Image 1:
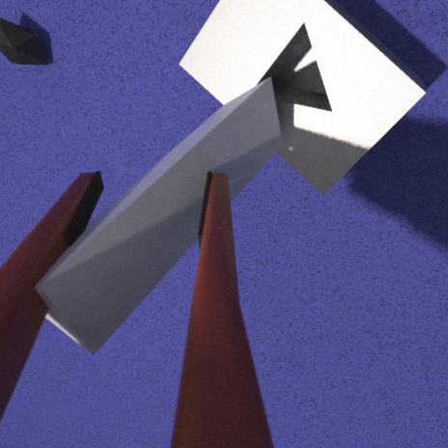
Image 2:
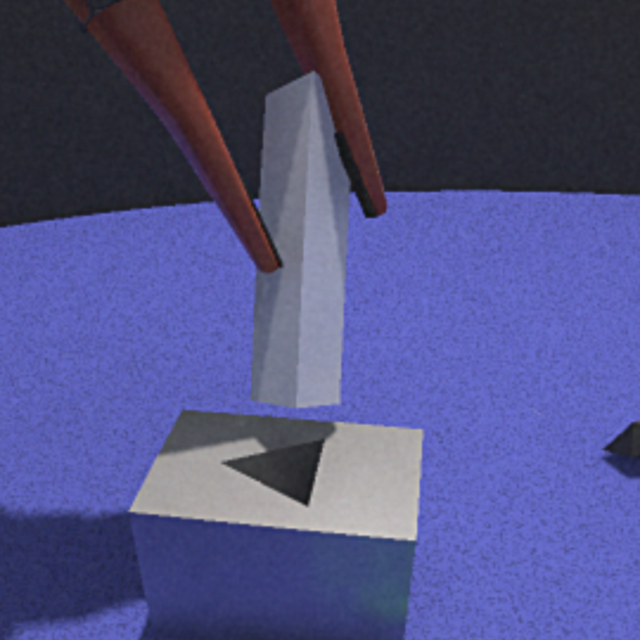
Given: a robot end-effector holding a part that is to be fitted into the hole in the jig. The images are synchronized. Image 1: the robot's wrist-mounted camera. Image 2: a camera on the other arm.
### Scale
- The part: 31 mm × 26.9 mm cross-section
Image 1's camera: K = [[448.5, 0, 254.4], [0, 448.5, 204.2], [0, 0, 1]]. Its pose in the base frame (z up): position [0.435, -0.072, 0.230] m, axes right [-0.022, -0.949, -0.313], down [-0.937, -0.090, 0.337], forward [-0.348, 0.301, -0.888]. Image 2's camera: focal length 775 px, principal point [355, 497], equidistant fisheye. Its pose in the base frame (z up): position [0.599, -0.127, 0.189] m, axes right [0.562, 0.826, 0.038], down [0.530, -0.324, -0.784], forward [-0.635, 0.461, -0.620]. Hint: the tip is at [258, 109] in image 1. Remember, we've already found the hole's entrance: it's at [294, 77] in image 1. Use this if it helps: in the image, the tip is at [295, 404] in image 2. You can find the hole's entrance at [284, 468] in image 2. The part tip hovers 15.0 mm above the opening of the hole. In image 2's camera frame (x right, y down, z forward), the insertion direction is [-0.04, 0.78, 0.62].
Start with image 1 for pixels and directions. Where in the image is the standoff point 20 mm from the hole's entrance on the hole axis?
[282, 81]
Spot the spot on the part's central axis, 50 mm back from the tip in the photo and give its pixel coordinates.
[183, 181]
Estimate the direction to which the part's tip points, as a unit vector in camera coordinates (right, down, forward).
[0.53, -0.62, 0.58]
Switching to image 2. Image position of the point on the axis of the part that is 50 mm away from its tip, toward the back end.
[302, 255]
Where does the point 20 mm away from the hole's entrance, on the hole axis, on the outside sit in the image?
[283, 416]
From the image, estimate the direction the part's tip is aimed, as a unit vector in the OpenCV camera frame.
[-0.05, 0.98, 0.19]
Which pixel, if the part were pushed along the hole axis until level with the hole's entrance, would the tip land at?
[295, 440]
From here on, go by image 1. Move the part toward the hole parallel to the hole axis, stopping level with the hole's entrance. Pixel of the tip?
[269, 104]
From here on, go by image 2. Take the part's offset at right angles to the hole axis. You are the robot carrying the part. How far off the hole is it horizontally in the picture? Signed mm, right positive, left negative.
+4.0 mm
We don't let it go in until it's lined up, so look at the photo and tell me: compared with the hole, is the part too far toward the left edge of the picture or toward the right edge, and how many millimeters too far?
Toward the right edge, 4.0 mm
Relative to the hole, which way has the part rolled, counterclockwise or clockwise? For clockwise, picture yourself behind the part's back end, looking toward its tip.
Clockwise
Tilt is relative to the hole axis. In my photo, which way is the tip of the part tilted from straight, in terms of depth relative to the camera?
Toward the camera
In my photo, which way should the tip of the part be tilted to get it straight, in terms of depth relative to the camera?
Away from the camera
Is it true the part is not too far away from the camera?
No
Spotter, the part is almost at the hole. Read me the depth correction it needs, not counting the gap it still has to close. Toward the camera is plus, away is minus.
+15.8 mm
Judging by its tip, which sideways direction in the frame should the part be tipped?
Right
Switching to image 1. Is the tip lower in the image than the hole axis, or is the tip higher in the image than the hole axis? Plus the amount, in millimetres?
Lower, 6.4 mm
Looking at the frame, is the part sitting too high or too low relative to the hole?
Too low
